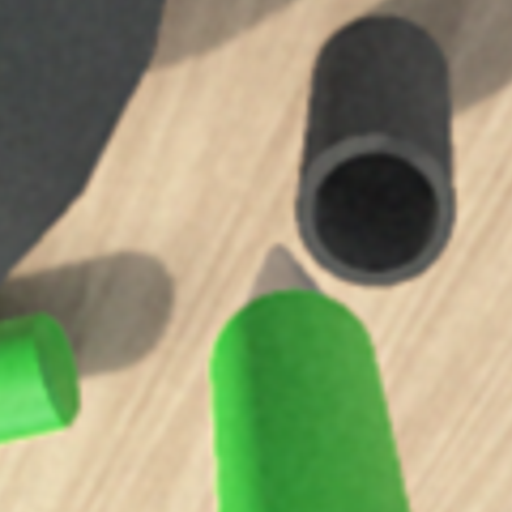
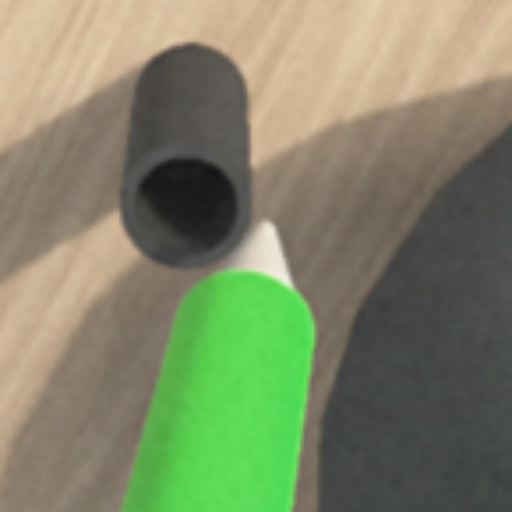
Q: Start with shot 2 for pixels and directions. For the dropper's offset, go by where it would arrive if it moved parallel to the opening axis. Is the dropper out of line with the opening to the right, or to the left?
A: right
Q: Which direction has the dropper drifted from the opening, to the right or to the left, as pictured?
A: It has drifted to the right.
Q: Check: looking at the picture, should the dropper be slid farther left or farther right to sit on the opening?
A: Farther left
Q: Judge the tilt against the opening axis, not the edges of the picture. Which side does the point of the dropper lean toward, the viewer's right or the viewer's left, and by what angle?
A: The viewer's right, 6.0°
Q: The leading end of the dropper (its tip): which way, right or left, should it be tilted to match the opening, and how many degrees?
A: Left, 6.0°
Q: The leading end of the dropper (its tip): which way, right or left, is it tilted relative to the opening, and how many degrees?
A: Right, 6.0°
